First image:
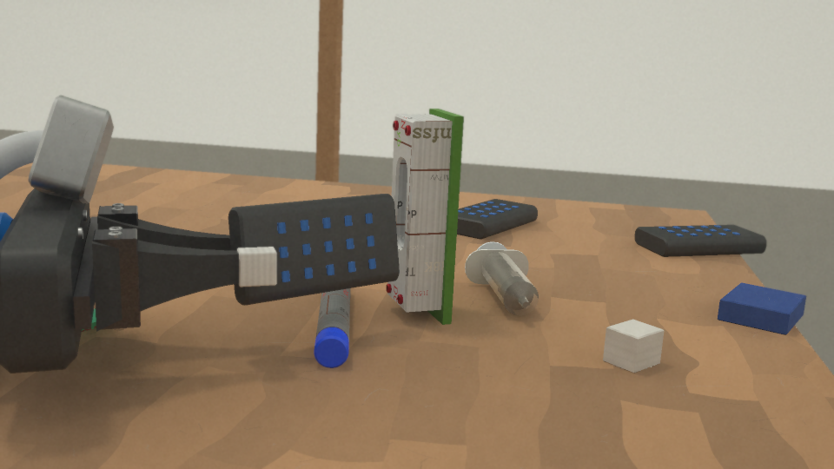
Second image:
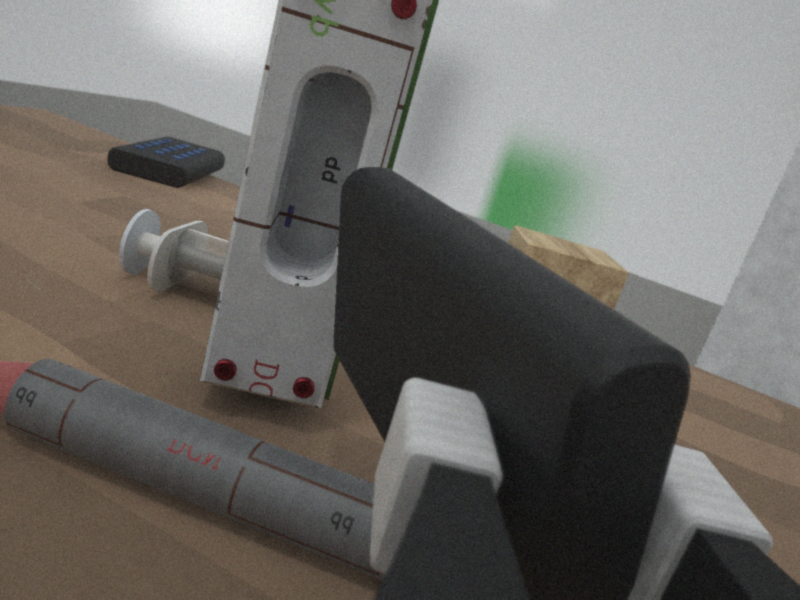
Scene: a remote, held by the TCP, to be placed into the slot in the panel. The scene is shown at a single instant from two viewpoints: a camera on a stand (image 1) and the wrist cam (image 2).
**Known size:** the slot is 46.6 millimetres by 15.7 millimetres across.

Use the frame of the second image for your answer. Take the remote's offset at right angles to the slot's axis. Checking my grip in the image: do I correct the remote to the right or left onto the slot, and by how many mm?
Left, 11 mm
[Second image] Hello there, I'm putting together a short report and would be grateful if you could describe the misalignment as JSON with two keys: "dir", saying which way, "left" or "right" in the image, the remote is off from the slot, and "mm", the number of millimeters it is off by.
{"dir": "right", "mm": 11}
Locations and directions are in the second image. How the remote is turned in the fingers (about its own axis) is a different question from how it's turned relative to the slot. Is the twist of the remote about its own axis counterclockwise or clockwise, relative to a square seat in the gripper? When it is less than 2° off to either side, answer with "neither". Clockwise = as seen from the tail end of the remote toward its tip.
Counterclockwise
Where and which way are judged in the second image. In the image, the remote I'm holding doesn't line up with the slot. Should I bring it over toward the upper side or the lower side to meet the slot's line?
upper
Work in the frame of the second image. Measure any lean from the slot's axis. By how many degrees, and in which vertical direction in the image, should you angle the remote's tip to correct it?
4° down
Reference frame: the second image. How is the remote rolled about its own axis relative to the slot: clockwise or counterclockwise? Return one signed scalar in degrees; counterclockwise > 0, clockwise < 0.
12
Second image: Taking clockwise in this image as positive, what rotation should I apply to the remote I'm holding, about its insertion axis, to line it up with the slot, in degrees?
+12°
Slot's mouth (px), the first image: (400, 203)
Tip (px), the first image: (390, 237)
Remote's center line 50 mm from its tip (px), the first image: (304, 248)
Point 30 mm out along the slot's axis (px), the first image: (344, 205)
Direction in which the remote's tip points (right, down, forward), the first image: [0.80, -0.10, 0.59]
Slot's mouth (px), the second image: (317, 182)
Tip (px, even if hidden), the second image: (366, 269)
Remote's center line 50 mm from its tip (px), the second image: (462, 381)
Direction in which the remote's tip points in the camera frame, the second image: [-0.33, -0.38, 0.86]
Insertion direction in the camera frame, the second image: [-0.05, -0.32, 0.94]
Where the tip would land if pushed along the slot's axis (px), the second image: (366, 257)
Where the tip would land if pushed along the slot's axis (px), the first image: (408, 236)
